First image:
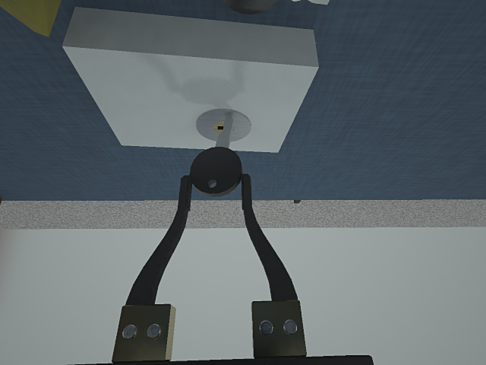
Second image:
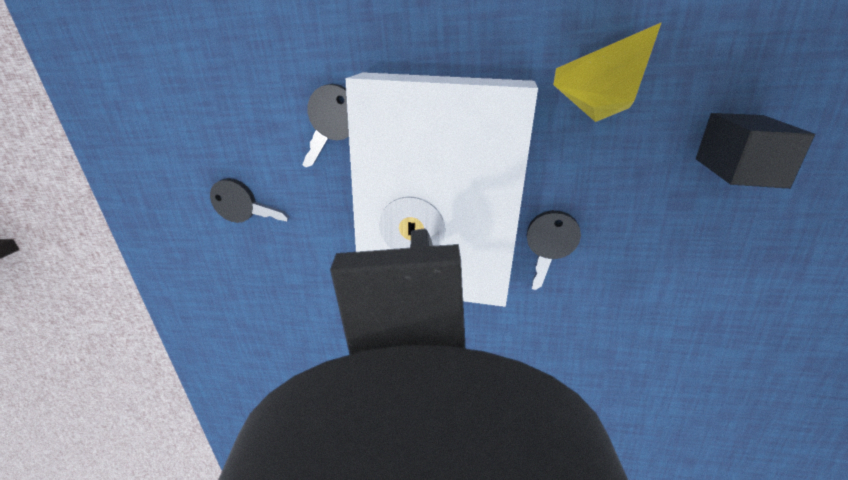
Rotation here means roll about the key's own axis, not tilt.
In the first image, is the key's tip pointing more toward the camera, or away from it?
Away
